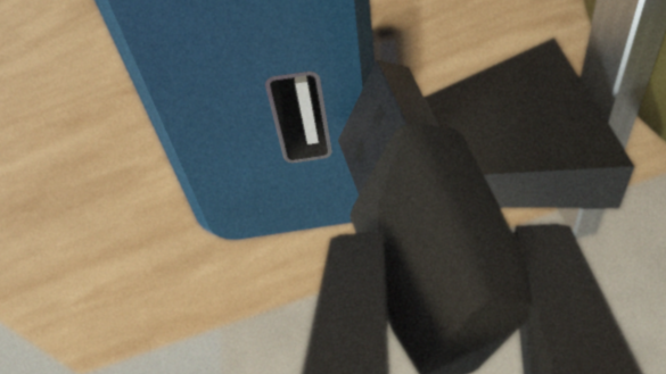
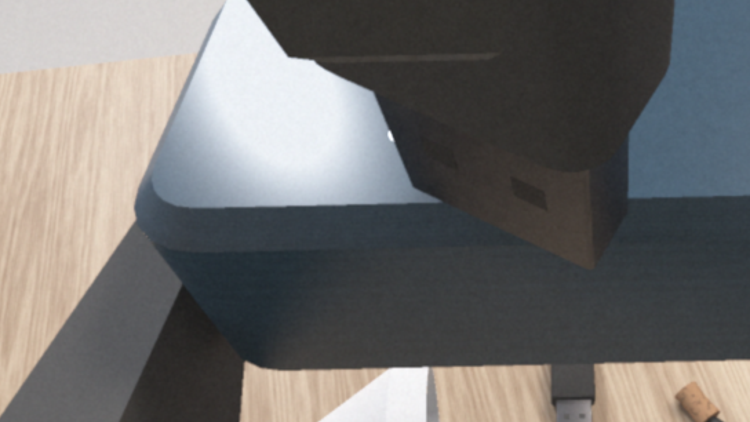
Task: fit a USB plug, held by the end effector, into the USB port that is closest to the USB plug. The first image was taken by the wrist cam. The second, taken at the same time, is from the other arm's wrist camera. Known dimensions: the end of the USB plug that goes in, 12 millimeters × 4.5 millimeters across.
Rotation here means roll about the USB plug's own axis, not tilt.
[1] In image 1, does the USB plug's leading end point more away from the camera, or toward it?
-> away
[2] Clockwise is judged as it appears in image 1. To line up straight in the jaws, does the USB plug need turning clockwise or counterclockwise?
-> counterclockwise
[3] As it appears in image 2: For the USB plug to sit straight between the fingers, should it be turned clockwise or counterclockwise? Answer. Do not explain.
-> counterclockwise
